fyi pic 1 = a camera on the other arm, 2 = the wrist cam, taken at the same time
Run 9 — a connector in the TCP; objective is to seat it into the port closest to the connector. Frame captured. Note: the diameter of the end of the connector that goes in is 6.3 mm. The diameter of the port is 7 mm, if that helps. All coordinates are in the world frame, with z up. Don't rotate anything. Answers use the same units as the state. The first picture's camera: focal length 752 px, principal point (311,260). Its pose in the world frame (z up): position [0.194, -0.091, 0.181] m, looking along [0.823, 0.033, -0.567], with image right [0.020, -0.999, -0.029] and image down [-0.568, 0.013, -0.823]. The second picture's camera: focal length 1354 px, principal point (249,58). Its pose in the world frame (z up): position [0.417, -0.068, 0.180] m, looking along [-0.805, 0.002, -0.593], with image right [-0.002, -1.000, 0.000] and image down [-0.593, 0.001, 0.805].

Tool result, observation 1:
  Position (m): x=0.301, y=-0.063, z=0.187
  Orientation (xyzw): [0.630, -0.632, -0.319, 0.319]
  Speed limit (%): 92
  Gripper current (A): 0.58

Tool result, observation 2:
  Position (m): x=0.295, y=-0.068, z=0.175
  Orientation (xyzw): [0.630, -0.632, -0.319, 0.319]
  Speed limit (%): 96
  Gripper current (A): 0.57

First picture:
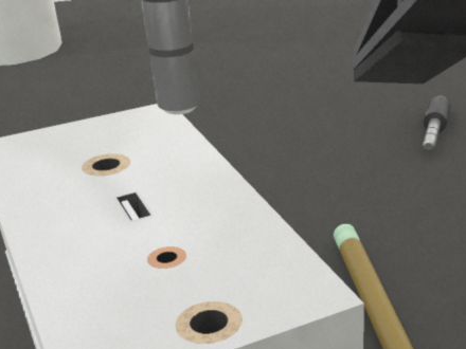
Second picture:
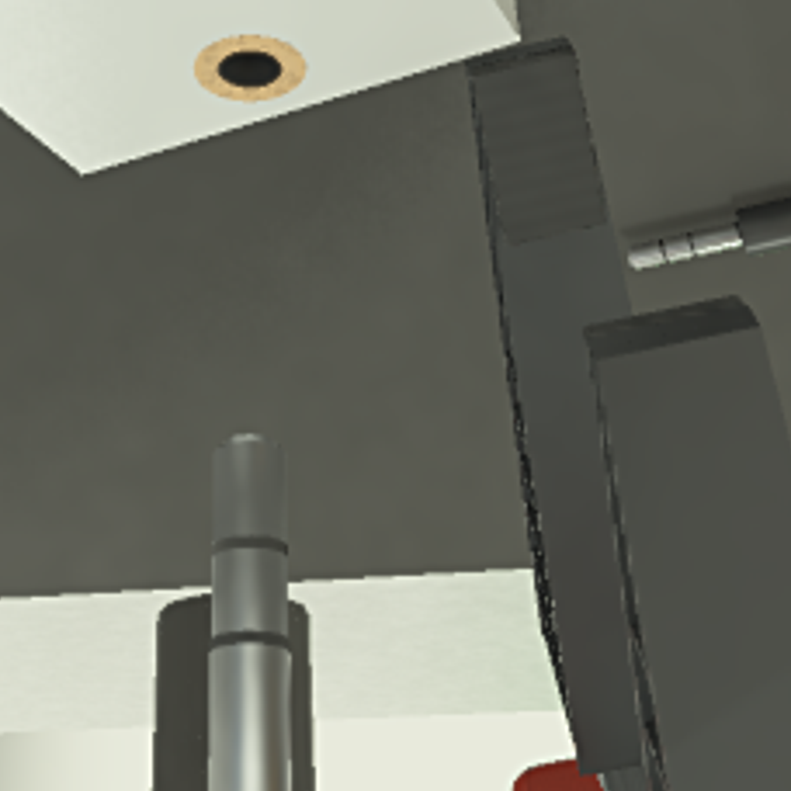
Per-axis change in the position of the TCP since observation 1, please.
x=-0.006, y=-0.005, z=-0.012

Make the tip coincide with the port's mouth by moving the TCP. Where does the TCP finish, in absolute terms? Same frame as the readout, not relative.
x=0.295, y=-0.068, z=0.134

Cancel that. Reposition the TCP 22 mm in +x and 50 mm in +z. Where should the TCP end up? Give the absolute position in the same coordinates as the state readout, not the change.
x=0.317, y=-0.068, z=0.225
